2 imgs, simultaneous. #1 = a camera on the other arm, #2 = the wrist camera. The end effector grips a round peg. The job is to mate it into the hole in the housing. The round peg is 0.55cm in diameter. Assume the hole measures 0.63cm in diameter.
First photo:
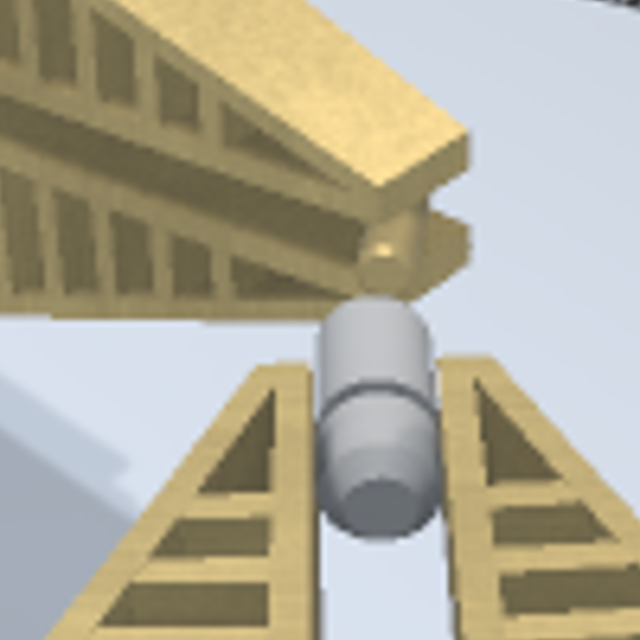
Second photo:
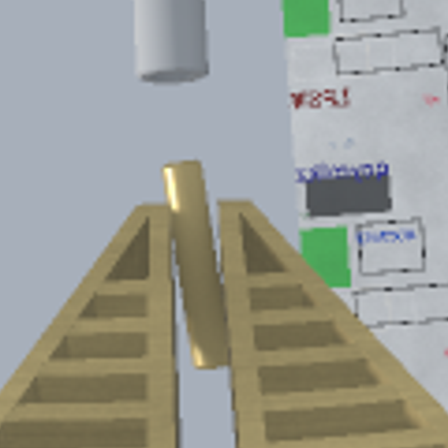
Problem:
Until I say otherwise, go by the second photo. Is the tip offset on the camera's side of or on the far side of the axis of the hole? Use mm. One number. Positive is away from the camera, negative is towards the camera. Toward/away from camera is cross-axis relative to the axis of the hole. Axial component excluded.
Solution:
1
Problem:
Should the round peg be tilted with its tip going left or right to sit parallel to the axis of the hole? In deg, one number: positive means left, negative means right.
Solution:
-5
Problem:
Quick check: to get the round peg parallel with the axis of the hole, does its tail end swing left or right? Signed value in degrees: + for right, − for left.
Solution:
-5
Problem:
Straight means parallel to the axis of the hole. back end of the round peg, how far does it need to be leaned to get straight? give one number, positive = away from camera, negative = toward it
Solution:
-7°
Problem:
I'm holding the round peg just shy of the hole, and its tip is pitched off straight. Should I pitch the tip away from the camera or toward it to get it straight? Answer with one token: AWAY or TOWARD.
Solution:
AWAY
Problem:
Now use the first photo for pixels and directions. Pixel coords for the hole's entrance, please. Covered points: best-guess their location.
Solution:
(373, 341)
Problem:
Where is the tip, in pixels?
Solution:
(384, 275)
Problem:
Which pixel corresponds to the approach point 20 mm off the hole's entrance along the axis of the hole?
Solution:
(369, 225)
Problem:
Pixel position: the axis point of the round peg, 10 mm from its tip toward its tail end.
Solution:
(395, 228)
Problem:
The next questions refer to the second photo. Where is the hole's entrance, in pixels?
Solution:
(172, 77)
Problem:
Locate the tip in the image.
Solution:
(180, 161)
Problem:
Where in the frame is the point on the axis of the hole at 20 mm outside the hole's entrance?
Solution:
(181, 222)
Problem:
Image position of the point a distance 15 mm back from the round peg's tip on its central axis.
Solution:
(198, 270)
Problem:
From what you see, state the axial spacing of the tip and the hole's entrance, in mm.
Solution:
12
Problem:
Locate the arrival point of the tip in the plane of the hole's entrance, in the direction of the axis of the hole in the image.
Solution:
(176, 78)
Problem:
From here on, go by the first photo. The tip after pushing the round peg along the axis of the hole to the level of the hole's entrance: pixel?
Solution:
(388, 344)
